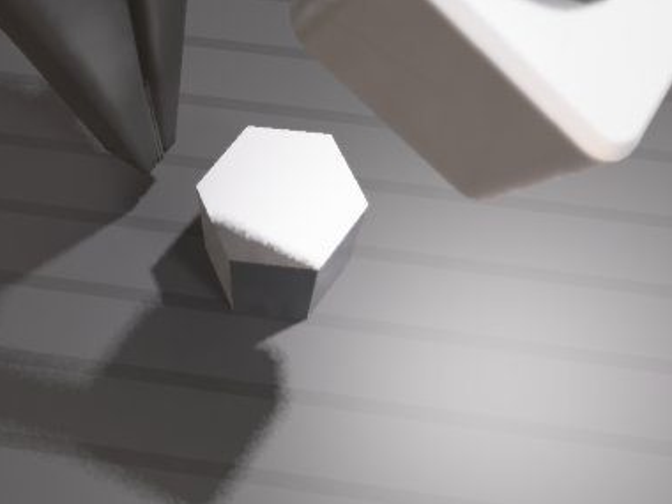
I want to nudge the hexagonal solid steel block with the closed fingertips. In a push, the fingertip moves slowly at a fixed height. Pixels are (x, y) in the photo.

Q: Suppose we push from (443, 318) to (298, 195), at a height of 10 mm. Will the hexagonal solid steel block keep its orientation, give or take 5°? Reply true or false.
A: false
